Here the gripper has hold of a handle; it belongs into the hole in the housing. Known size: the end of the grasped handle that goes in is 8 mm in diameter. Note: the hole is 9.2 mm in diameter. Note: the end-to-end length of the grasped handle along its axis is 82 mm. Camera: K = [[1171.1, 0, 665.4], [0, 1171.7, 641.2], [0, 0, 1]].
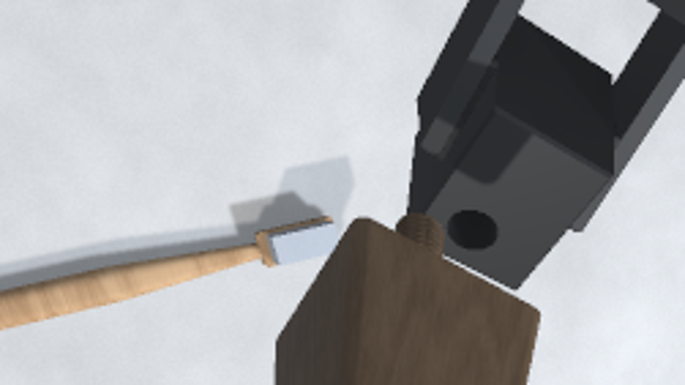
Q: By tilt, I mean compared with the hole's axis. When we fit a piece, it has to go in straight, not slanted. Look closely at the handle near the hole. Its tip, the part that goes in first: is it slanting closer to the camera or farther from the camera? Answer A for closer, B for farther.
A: B

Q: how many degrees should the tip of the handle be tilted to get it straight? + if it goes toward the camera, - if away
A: +4°

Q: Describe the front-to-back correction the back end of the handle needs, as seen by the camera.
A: Leaning away from the camera

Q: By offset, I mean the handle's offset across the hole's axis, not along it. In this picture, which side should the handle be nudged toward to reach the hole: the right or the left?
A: It should be nudged toward the right.

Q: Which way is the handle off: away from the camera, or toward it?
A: toward
